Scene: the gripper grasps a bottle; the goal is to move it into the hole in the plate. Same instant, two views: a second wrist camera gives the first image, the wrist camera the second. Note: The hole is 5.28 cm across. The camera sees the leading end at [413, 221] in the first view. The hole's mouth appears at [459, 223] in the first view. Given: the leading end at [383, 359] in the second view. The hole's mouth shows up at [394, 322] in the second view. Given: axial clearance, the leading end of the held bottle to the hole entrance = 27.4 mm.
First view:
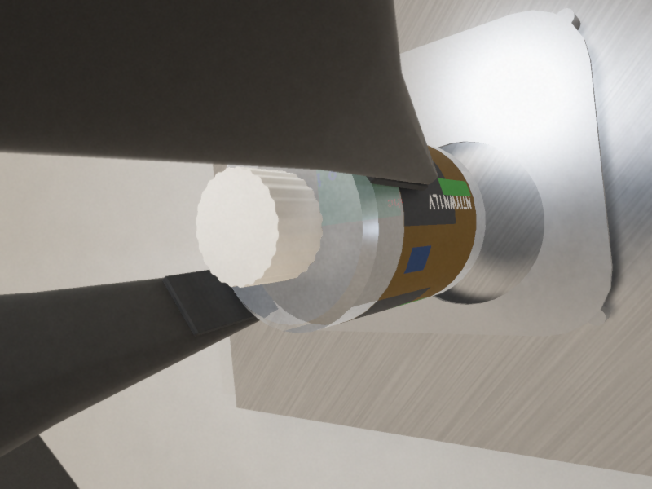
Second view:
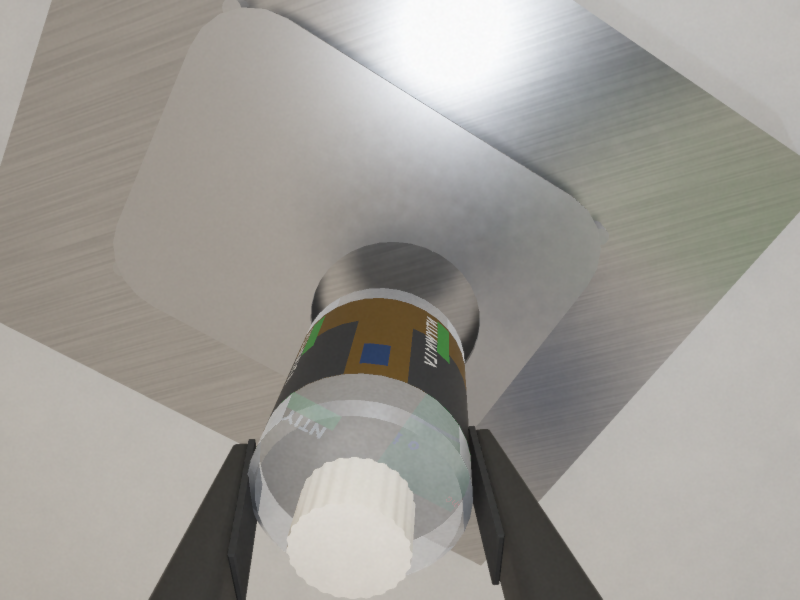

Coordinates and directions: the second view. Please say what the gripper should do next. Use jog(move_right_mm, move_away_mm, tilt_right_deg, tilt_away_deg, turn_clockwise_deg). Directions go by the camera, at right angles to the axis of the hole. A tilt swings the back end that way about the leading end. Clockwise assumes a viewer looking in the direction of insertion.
jog(1.2, 2.0, 0, 0, 0)
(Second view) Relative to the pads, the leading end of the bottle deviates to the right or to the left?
right
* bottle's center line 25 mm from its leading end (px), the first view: [365, 223]
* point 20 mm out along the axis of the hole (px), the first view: [431, 225]
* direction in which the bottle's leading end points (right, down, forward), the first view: [0.61, -0.05, 0.79]
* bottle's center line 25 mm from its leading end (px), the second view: [374, 411]
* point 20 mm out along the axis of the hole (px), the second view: [389, 353]
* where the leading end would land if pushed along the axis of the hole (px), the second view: [391, 316]
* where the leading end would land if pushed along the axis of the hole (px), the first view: [453, 220]
